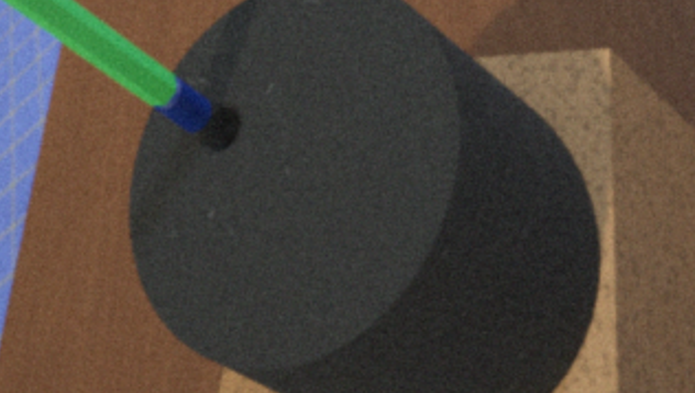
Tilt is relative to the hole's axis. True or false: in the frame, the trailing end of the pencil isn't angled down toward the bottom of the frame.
True
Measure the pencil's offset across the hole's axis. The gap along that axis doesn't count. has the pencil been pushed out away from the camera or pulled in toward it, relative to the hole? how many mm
pushed out away from the camera, 5 mm
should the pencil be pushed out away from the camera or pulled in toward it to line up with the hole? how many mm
pulled in toward the camera, 5 mm
